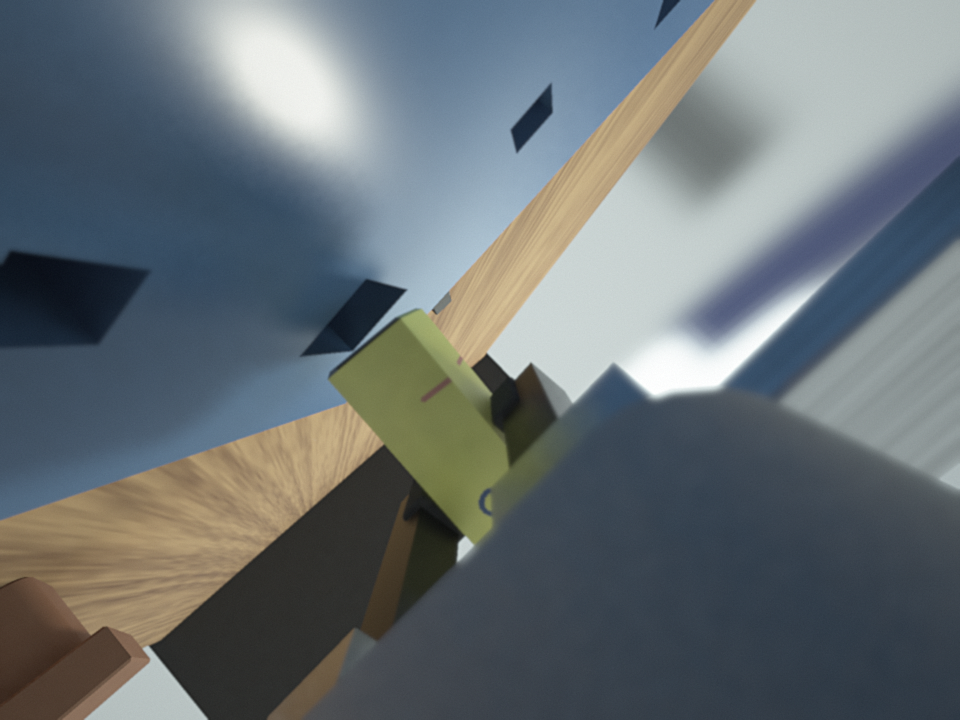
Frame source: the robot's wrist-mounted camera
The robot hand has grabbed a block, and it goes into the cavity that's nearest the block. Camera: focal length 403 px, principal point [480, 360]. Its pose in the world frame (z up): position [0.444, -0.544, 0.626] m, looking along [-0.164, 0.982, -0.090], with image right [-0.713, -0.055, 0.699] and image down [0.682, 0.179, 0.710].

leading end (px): [376, 337]
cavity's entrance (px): [358, 320]
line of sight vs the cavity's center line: 69 deg
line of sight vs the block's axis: 86 deg
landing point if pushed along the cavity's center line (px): [357, 317]
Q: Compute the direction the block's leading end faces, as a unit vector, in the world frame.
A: [-0.06, -0.23, -0.97]
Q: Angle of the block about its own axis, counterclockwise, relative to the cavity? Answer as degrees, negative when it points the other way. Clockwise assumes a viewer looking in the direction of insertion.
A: 0
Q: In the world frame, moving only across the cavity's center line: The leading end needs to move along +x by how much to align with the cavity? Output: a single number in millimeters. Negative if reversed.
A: 0.1
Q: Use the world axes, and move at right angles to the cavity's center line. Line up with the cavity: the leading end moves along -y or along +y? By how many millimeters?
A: +y, 1.6 mm
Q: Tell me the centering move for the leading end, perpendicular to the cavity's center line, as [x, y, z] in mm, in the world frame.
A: [0.1, 1.6, 0.0]
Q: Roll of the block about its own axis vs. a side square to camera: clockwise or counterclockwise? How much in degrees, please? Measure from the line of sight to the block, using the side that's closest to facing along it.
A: counterclockwise, 20 deg
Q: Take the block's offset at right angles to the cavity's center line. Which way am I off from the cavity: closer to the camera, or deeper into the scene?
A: Closer to the camera.
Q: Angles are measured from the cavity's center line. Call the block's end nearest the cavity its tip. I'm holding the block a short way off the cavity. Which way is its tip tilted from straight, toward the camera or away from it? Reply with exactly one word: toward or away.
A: toward
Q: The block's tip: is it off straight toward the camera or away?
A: Toward, by 14°.
